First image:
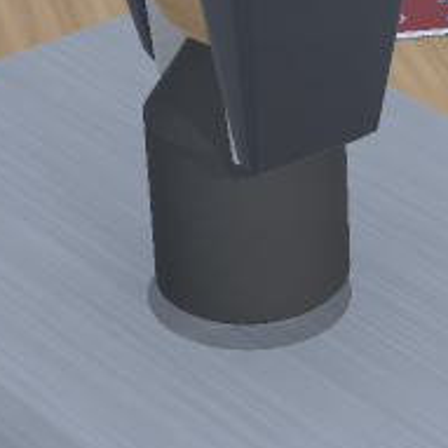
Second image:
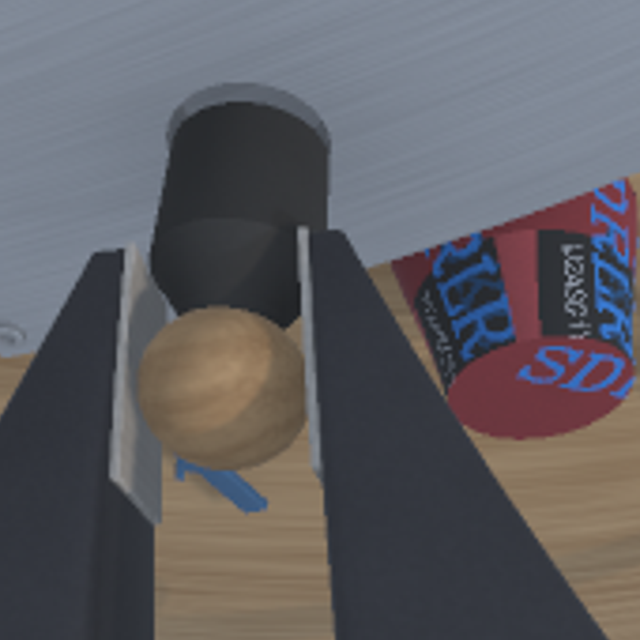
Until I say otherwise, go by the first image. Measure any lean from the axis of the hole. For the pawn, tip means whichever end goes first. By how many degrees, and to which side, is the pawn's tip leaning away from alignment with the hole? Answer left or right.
3 degrees, right
